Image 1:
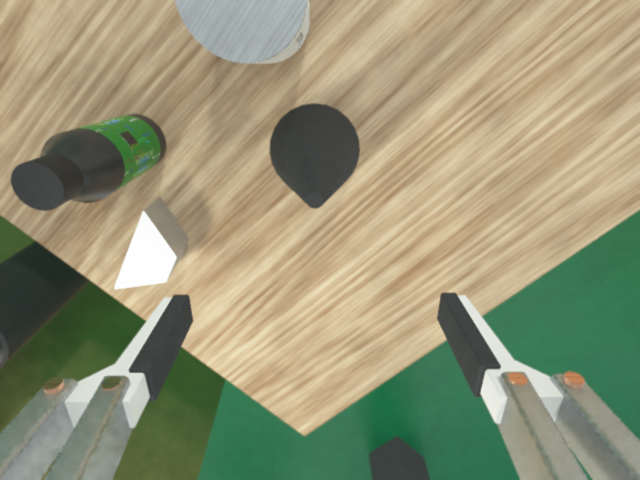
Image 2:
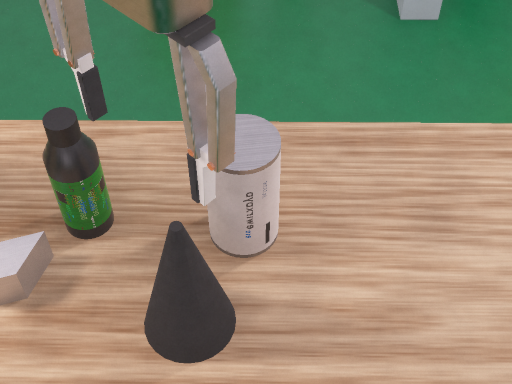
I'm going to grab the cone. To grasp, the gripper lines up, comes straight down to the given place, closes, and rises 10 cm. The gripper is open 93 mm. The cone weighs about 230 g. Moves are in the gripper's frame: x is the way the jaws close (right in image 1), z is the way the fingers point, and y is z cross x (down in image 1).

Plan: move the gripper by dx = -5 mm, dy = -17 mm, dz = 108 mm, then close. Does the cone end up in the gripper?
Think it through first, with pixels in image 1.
Open fingertips: (230, 183) and (382, 182)
Their height above the table: 115 mm
Way in: clear.
The fingers overlap it by 22 mm from their tips.
Width at the pads: 21 mm
Once gripped, the pads press on it about 15° from head-on.
Weight: about 230 g
Center of mass: (314, 160), 4 mm horizontally from the middle of where it's gripped
The pads can hold that.
Answer: Yes
